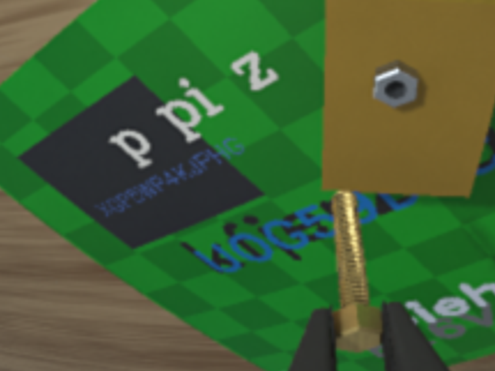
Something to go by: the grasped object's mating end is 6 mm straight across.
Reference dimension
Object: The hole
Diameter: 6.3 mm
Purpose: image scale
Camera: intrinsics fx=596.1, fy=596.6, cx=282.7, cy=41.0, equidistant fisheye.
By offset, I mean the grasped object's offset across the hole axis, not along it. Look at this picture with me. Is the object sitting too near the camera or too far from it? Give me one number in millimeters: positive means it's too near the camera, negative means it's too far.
-5.1 mm

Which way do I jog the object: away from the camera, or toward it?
toward

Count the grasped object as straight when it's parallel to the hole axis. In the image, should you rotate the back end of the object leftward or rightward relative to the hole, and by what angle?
Leftward, 7°

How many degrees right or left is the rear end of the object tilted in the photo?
7° right.

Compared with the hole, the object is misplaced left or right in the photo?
Left
